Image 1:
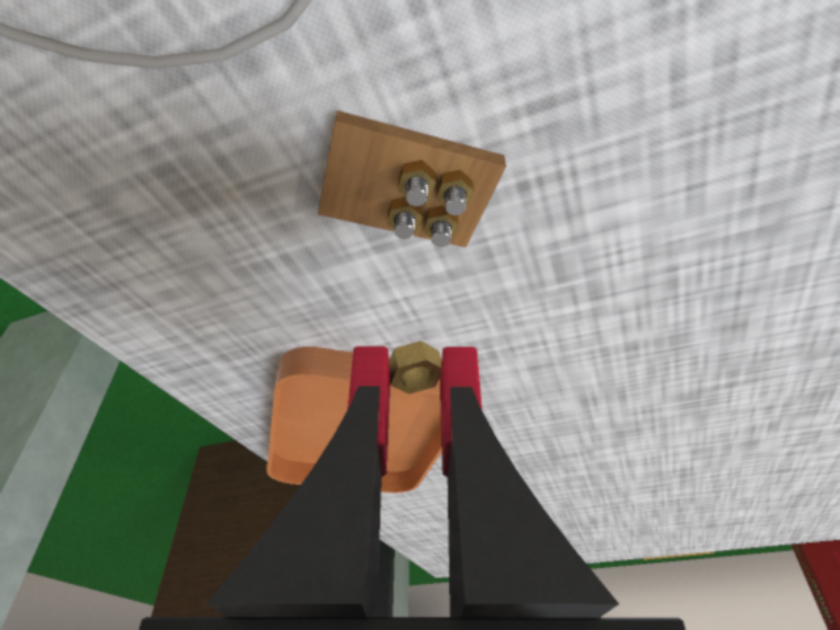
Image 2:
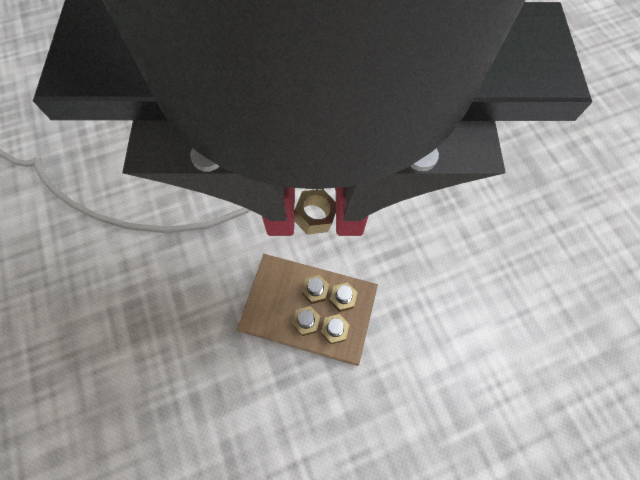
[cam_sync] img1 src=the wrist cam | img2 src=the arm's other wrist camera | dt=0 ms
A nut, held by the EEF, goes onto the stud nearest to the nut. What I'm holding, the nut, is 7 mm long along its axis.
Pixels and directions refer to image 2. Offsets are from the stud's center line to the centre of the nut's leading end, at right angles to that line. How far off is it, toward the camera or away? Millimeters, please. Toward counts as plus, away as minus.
-3.6 mm

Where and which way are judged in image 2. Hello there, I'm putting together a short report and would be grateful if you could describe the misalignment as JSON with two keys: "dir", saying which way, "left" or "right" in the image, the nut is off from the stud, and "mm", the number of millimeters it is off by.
{"dir": "left", "mm": 0.8}

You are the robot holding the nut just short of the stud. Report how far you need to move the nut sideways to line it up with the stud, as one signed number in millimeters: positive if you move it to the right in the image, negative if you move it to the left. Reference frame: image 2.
+0.8 mm

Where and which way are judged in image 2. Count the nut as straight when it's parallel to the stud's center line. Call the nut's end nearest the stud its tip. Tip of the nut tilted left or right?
Left
